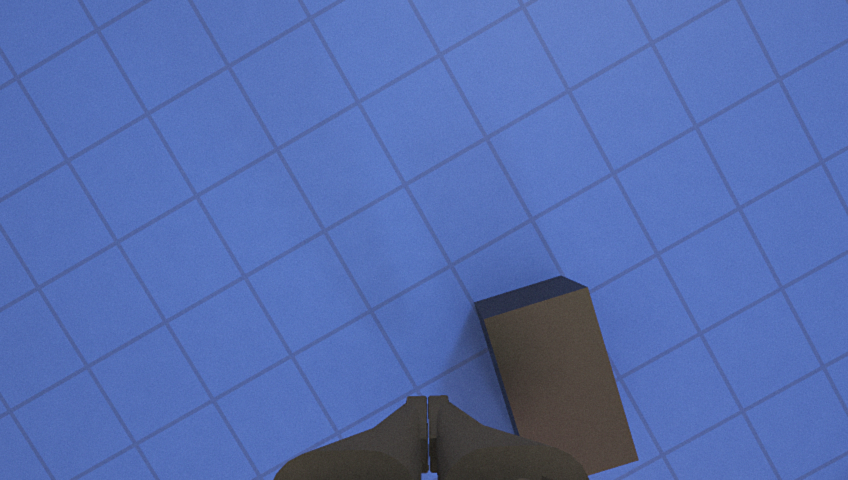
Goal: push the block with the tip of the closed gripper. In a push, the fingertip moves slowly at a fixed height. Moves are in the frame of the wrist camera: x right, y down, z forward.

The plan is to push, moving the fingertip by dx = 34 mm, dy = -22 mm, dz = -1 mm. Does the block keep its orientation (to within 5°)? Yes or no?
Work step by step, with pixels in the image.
The push goes from (427, 410) to (532, 345).
In the image, it goes mostly right.
The center of mass is at (549, 375).
The push's line passes above the center of mass.
Pushing right, above the center of mass, turns it clockwise.
Answer: No

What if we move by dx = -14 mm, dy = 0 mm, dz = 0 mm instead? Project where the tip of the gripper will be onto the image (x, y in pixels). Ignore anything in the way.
(383, 410)
